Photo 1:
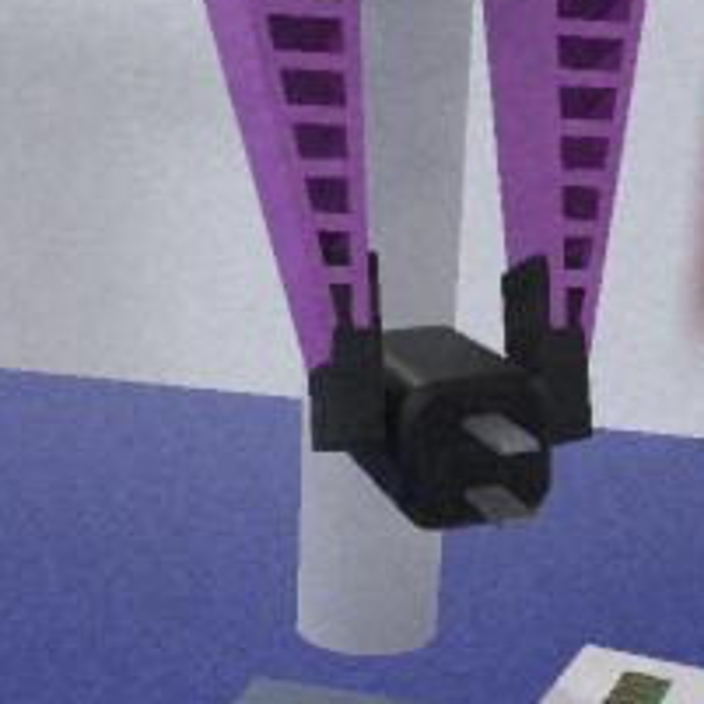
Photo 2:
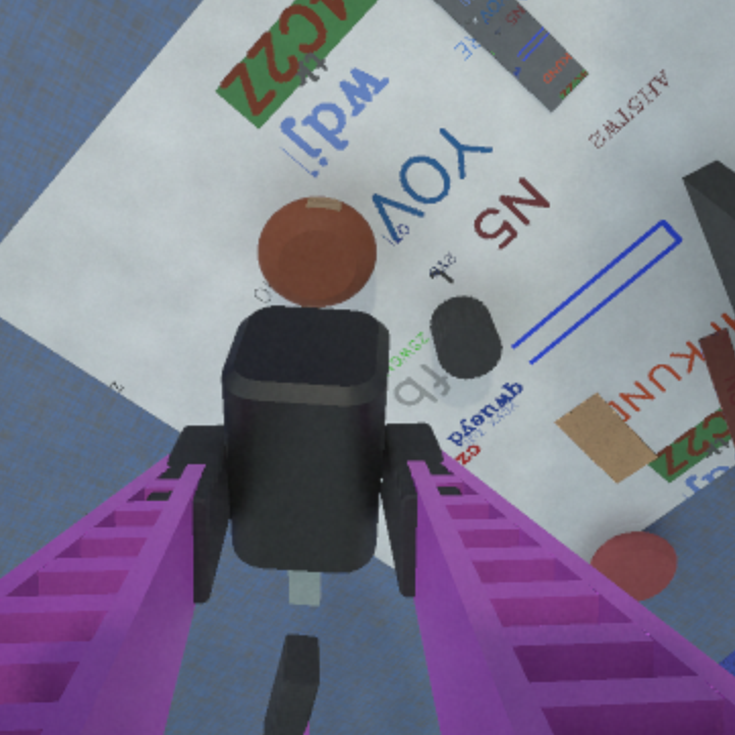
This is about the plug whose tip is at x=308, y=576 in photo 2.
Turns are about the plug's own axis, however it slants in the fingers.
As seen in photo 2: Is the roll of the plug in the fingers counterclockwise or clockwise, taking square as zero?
Clockwise
